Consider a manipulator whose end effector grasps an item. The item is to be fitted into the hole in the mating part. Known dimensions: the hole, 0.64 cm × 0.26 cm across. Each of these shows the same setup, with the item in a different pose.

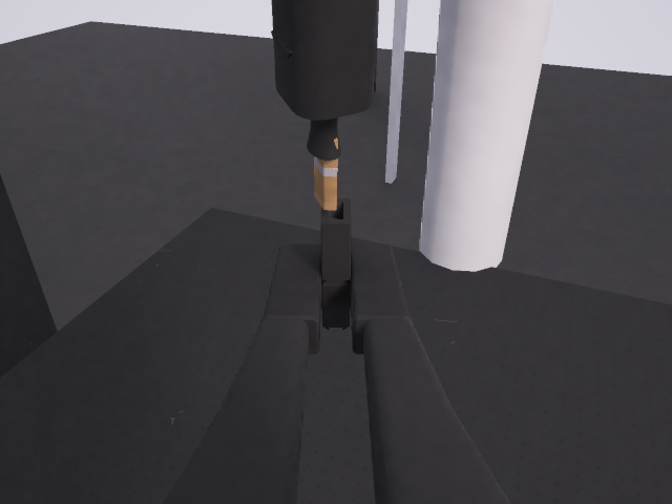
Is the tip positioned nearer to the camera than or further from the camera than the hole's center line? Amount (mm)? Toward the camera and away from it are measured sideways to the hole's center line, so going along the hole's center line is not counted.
Nearer, 1 mm
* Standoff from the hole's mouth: 2 mm

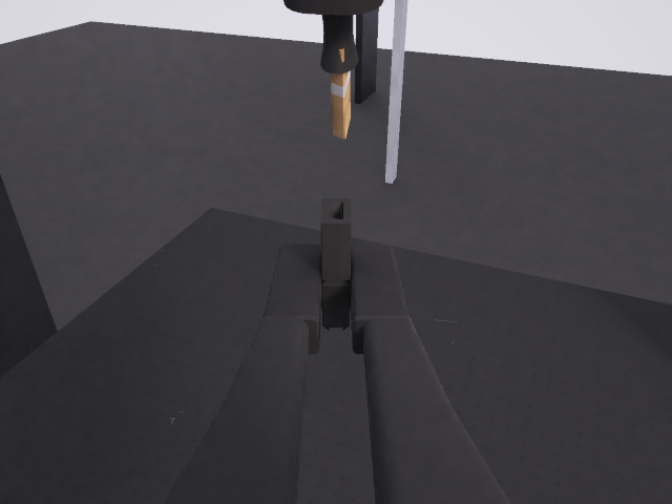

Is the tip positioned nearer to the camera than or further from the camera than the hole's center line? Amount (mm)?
Nearer, 5 mm
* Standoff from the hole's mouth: 17 mm

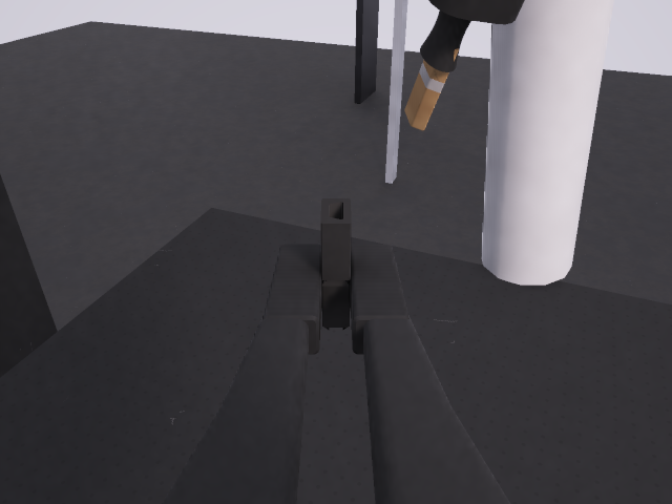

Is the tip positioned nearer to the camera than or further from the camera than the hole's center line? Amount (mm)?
0 mm
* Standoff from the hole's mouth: 17 mm

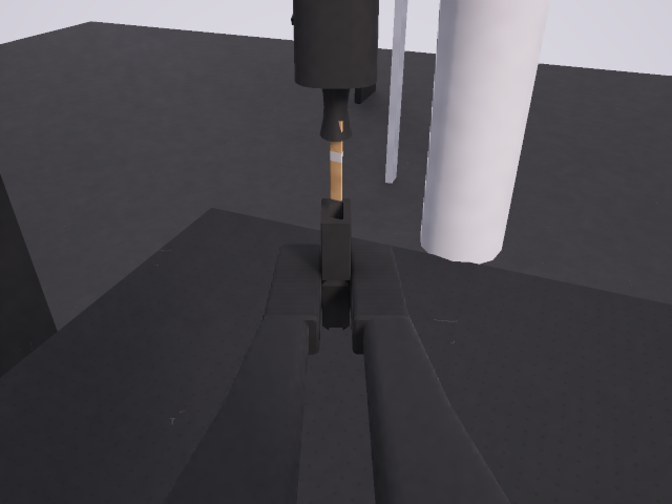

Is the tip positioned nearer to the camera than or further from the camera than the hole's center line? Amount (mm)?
0 mm
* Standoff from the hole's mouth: 3 mm

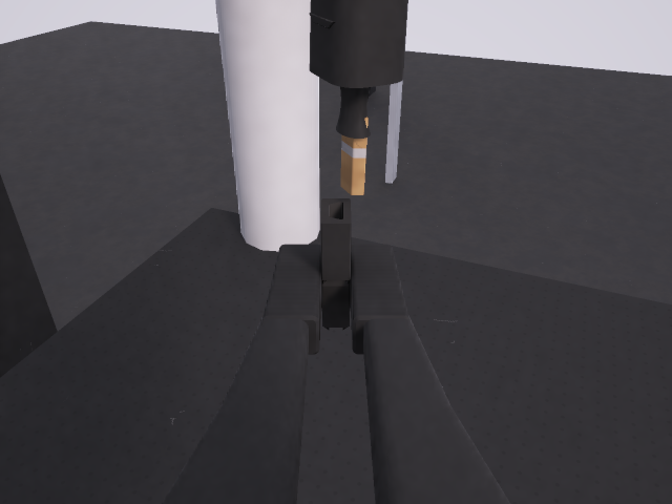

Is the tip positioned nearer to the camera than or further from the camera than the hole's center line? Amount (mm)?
Further, 3 mm
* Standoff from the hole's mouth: 3 mm

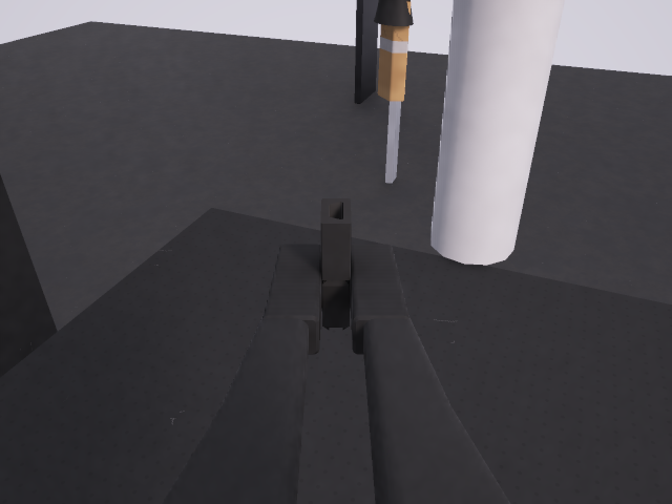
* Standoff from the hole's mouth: 20 mm

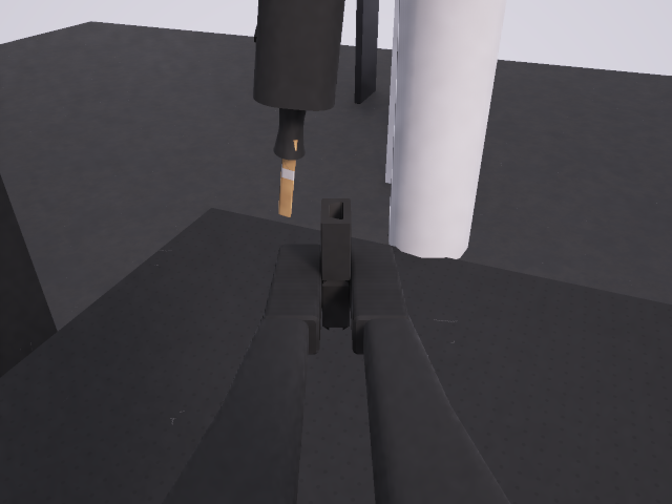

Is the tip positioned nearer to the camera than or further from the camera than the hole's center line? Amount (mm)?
0 mm
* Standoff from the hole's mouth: 1 mm

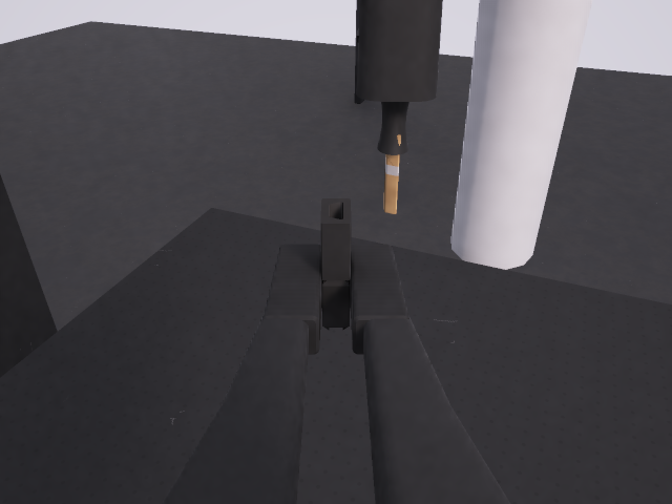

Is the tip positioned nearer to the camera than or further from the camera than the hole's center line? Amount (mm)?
Further, 1 mm
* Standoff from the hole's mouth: 0 mm
